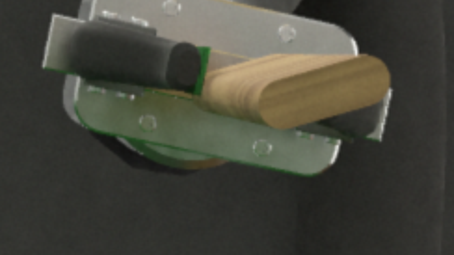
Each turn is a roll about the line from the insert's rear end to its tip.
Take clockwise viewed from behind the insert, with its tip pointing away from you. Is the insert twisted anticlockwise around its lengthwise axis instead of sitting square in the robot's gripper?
No

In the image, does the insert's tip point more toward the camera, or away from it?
Toward

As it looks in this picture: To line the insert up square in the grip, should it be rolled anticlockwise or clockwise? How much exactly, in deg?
Clockwise, 28 degrees
